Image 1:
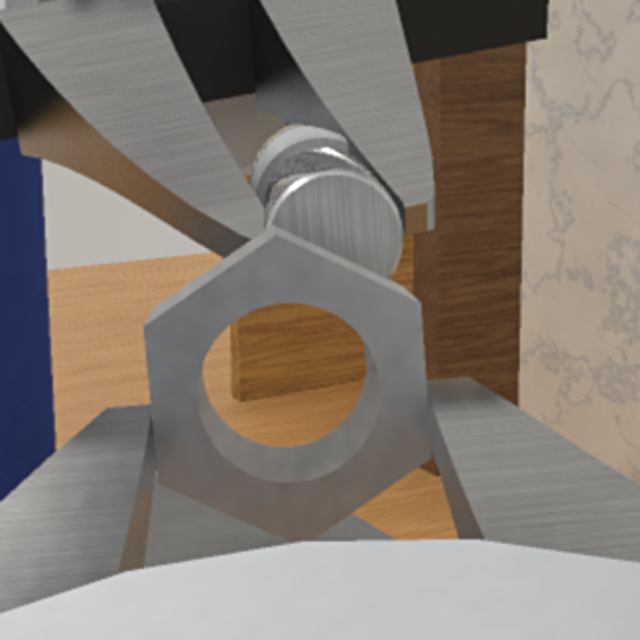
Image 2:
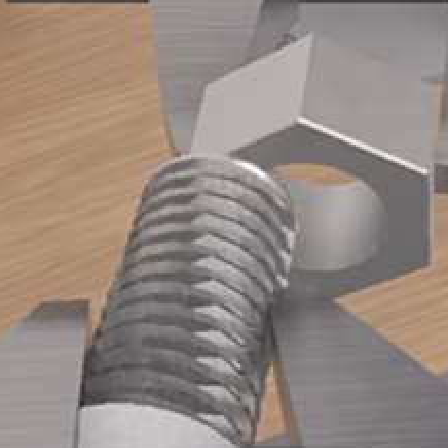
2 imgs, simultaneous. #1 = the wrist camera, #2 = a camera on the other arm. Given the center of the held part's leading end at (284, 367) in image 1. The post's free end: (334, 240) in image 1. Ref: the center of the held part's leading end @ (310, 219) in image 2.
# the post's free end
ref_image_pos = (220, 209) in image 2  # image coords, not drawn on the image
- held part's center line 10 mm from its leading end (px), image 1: (288, 385)
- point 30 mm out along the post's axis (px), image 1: (355, 291)
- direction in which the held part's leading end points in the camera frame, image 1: [-0.08, -0.11, 0.99]
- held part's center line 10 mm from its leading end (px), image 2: (319, 155)
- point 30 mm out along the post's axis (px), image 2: (268, 33)
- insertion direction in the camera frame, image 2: [-0.19, 0.68, -0.71]
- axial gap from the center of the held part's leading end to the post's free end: 11.0 mm
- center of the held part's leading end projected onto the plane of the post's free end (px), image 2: (296, 292)
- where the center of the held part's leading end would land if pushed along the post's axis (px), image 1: (282, 342)
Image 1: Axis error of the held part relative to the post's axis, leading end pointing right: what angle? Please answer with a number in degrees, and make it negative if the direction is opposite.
-1
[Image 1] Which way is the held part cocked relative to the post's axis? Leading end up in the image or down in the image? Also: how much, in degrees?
down, 4°
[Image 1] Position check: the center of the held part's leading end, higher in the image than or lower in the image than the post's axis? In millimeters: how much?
lower, 11.6 mm
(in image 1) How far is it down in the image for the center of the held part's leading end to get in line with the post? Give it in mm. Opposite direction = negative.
-11.6
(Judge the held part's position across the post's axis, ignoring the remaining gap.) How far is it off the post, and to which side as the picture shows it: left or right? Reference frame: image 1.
5.9 mm to the left
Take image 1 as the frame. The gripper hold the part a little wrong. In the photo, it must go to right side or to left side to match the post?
Right side
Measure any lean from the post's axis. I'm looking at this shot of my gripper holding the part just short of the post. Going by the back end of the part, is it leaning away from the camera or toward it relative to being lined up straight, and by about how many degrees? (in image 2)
Toward the camera, 4°
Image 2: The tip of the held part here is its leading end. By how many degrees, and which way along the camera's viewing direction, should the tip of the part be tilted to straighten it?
4° toward the camera
